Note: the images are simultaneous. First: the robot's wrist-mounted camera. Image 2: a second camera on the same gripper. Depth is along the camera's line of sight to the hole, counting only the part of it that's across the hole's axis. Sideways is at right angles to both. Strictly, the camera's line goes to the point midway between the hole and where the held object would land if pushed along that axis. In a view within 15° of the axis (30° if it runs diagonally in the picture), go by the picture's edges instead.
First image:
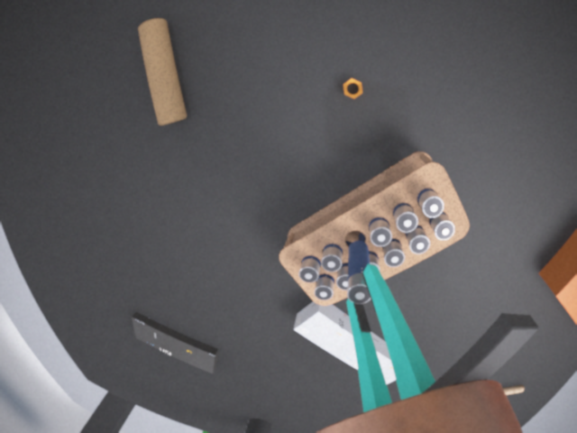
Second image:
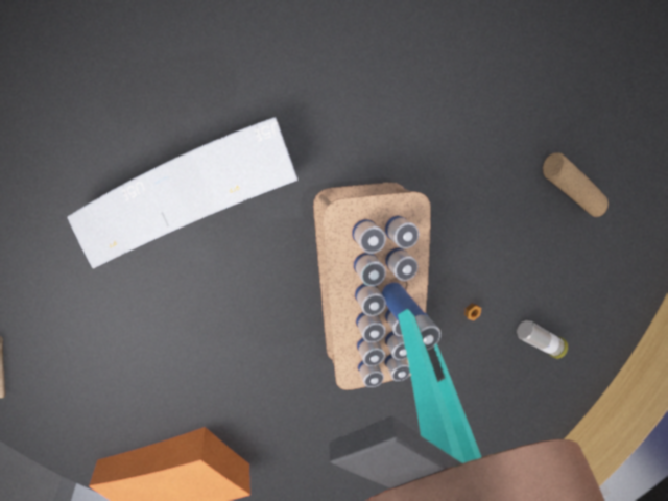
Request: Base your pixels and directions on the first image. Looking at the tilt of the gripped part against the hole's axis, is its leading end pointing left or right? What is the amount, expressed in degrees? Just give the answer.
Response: 0°
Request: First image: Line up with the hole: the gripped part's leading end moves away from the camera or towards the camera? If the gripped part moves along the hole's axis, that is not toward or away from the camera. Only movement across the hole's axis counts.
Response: Towards
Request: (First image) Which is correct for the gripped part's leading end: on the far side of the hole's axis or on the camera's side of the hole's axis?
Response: Far side
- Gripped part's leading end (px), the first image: (358, 249)
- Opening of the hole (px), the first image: (355, 240)
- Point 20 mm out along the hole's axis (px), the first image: (355, 254)
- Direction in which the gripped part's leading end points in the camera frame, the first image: [0.19, -0.41, 0.89]
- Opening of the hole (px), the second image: (396, 288)
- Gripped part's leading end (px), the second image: (392, 292)
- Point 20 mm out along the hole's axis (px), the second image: (409, 303)
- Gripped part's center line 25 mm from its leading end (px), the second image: (408, 313)
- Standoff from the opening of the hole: 5.3 mm
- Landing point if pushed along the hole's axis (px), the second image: (389, 288)
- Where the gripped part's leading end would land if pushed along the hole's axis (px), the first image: (358, 245)
